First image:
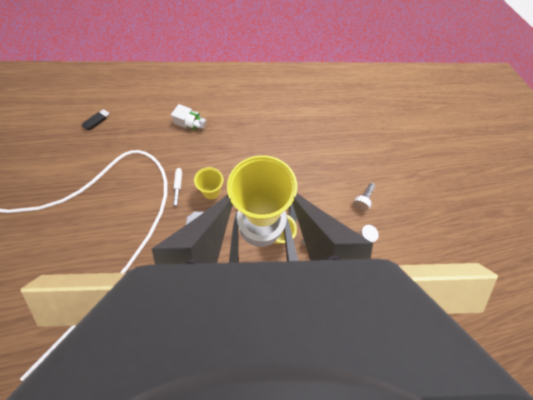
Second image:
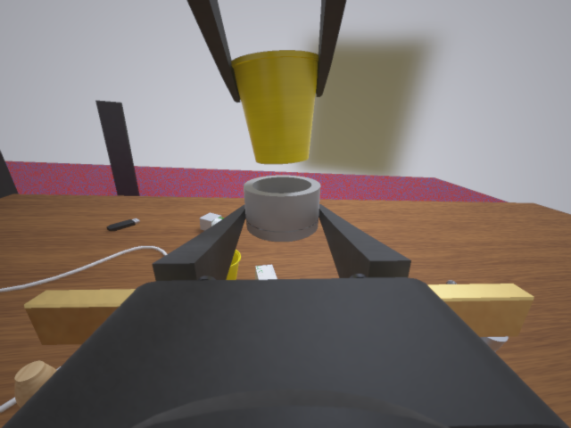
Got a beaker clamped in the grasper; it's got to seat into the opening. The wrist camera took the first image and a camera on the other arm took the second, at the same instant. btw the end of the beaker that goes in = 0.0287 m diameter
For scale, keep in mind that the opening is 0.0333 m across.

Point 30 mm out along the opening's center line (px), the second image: [281, 127]
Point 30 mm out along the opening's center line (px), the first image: [263, 203]
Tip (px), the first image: [262, 209]
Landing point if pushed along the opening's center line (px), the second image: [282, 183]
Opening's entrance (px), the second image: [282, 184]
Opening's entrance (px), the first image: [261, 216]
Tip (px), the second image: [282, 159]
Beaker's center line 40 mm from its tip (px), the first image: [262, 188]
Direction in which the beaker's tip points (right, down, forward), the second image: [0.06, 0.92, 0.39]
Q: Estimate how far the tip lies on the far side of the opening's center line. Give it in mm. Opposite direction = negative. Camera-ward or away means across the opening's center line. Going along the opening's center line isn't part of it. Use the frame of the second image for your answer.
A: 1.5
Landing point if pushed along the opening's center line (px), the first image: [262, 215]
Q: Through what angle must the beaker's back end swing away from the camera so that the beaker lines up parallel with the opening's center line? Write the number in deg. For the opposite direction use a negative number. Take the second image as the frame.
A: 0
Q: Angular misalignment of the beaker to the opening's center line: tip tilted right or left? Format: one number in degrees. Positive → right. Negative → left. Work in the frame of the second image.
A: 3
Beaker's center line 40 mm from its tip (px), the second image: [276, 74]
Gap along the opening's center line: 13.5 mm
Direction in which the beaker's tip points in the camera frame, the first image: [-0.01, 0.39, 0.92]
